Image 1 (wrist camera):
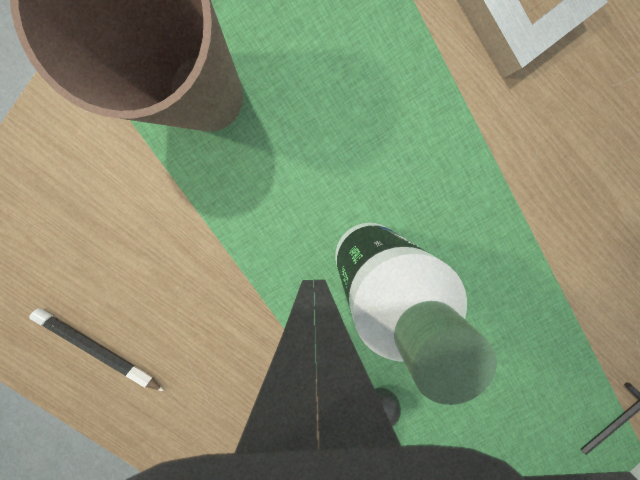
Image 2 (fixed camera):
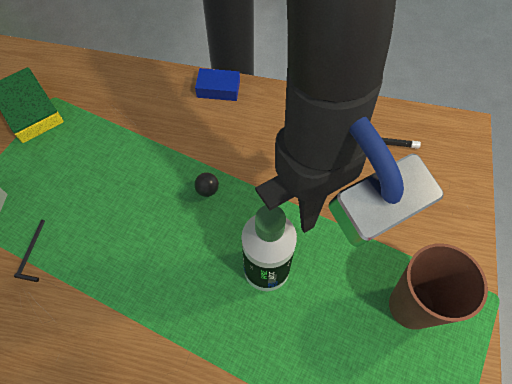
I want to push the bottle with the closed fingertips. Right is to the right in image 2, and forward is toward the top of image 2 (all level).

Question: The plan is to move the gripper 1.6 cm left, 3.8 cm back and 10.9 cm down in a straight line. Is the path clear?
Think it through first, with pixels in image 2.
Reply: Path of the gripper's tip: (307, 229) to (286, 291)
Height above the table: 7.9 cm to -2.9 cm
After 2.5 cm, a finger hits the bottle at (293, 226).
Answer: No.
